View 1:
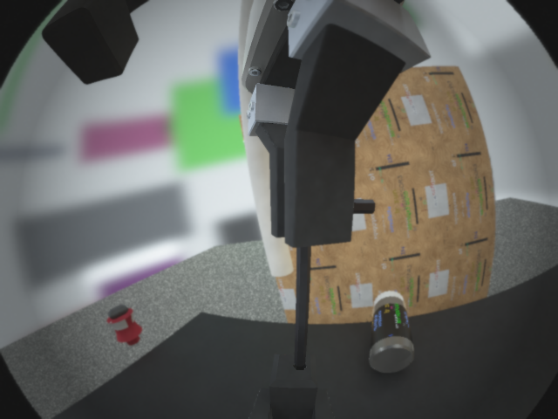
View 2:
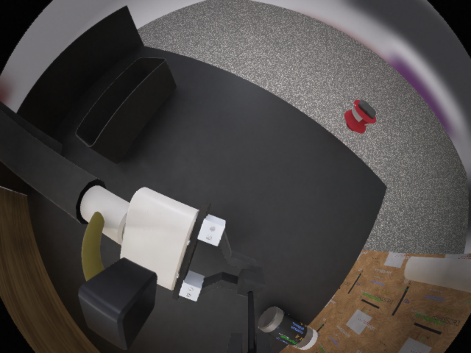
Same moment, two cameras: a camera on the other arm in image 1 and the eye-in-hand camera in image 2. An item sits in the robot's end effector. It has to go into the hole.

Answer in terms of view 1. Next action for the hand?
It's lined up and straight, so push it straight in.

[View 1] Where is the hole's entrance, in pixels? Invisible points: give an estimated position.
(300, 365)

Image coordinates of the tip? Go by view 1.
(299, 363)

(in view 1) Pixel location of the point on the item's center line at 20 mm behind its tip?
(301, 322)

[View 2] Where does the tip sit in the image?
(250, 294)

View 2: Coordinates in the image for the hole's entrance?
(250, 293)

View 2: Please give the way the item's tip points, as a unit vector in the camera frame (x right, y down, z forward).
[0.04, 0.03, 1.00]

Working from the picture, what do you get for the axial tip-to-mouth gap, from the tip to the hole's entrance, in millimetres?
1 mm

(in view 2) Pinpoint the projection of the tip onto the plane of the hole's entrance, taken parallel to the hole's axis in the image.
(250, 293)

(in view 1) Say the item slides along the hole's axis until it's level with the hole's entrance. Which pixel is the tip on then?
(299, 365)

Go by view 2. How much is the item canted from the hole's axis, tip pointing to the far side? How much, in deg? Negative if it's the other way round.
-0.2
